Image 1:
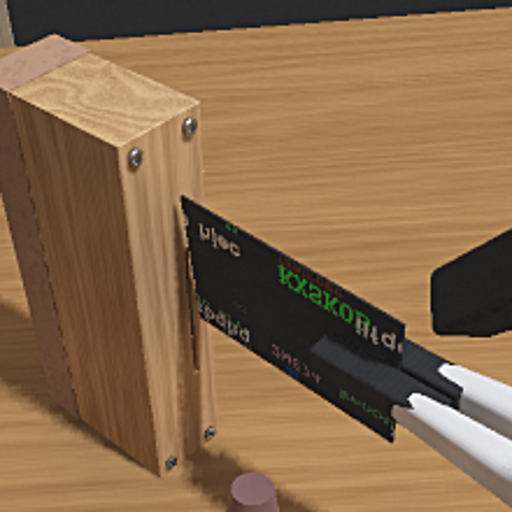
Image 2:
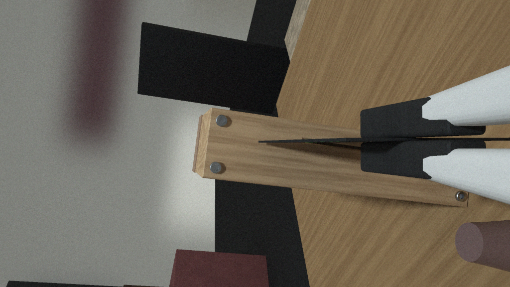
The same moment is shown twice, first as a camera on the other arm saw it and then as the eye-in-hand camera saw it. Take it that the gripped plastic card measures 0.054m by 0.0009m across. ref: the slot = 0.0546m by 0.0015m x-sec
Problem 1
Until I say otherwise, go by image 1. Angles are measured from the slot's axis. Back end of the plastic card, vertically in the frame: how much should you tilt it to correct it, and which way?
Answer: 2°, up
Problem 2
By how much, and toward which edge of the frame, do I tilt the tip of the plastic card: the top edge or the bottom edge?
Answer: 2° toward the bottom edge
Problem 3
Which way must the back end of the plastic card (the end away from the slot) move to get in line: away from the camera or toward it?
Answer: Toward it
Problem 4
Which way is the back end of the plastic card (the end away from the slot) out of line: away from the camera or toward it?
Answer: Away from the camera
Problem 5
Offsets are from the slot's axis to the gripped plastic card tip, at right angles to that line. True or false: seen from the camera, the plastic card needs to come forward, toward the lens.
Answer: False
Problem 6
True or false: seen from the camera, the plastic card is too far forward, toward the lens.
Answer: True
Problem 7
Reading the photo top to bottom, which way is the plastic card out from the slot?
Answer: Toward the top
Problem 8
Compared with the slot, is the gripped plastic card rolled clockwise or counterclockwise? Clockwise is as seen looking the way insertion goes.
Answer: counterclockwise
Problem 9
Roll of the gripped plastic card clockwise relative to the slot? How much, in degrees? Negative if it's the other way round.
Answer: -8
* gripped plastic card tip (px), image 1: (191, 260)
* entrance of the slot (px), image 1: (192, 313)
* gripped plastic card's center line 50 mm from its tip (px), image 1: (304, 330)
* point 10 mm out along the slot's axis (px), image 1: (212, 326)
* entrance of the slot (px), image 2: (354, 147)
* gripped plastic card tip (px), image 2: (312, 141)
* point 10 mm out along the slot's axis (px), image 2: (364, 147)
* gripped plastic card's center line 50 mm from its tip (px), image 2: (365, 140)
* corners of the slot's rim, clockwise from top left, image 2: (305, 139), (402, 152), (401, 155), (304, 142)
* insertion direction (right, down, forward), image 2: [-0.21, 0.01, 0.98]
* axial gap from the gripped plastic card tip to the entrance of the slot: 1.4 mm
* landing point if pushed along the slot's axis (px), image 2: (311, 141)
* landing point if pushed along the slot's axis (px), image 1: (188, 258)
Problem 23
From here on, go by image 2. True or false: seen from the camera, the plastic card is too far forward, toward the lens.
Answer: True
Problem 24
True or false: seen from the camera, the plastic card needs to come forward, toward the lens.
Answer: False
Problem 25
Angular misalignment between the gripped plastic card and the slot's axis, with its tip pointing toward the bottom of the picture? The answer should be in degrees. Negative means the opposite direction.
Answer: 0
